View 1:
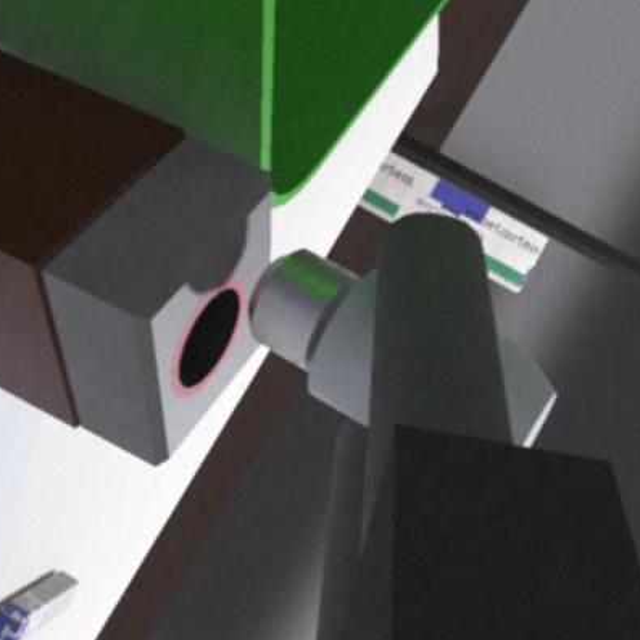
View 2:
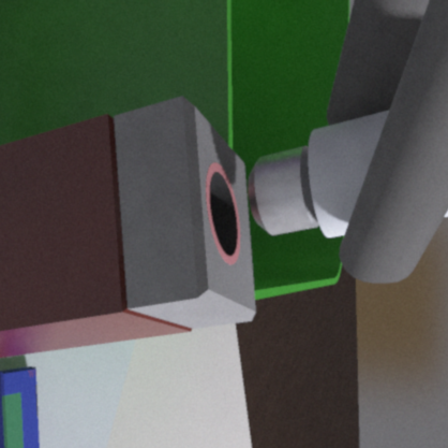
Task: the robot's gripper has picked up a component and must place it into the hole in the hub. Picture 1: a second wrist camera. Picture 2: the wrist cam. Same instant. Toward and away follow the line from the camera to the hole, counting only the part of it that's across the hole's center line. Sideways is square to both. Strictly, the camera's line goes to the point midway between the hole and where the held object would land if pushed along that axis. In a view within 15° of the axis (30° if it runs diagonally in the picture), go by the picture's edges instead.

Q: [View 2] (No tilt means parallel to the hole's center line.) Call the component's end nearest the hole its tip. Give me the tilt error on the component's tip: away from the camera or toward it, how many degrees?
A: Away from the camera, 4.2°

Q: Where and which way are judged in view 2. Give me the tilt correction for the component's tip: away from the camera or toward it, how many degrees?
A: Toward the camera, 4.2°

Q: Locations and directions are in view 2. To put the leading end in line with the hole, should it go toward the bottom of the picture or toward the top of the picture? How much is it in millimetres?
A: 2 mm down

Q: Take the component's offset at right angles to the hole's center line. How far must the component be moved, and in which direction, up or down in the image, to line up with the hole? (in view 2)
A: 2 mm down

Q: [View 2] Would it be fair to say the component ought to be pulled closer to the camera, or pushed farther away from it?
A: pulled
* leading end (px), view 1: [269, 288]
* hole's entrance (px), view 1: [209, 338]
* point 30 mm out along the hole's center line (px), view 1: [388, 426]
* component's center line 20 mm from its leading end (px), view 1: [383, 352]
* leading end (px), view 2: [257, 198]
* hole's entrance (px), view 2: [224, 214]
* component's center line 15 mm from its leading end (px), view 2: [328, 183]
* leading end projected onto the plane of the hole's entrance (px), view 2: [237, 203]
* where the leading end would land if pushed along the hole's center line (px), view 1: [243, 276]

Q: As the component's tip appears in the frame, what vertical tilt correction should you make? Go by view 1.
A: Tip tilted down

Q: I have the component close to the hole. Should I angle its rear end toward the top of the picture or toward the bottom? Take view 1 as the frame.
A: Top
